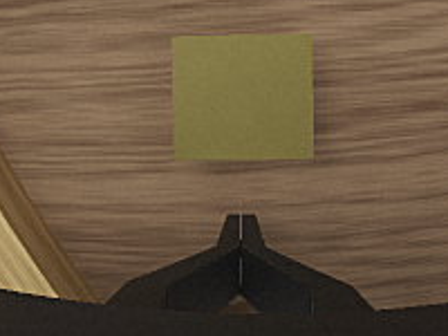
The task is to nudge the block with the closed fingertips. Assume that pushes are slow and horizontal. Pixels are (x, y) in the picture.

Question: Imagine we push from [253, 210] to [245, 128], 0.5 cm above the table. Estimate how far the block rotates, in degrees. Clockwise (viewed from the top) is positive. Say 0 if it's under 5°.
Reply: 0
